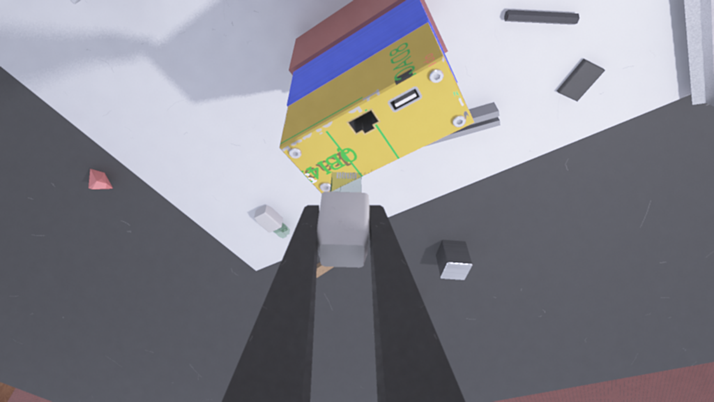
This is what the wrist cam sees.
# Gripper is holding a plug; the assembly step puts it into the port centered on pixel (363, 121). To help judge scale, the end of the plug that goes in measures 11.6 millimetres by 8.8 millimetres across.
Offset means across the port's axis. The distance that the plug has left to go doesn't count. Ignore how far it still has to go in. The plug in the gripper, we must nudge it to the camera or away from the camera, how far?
To the camera, 5.2 mm.
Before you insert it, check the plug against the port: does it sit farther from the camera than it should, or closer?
Farther
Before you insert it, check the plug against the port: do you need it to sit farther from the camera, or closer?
Closer
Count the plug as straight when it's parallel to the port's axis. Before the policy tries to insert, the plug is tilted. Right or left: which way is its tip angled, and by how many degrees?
Right, 2 degrees
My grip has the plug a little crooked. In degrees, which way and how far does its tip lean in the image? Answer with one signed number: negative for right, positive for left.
-2°
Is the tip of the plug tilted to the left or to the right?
The tip is tilted to the right.
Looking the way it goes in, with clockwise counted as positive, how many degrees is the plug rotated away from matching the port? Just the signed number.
+33
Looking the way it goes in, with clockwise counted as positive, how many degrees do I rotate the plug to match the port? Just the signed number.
-33
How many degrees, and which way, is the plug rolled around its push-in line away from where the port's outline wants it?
33° clockwise.
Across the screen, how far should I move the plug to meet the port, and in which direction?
7.8 mm to the right
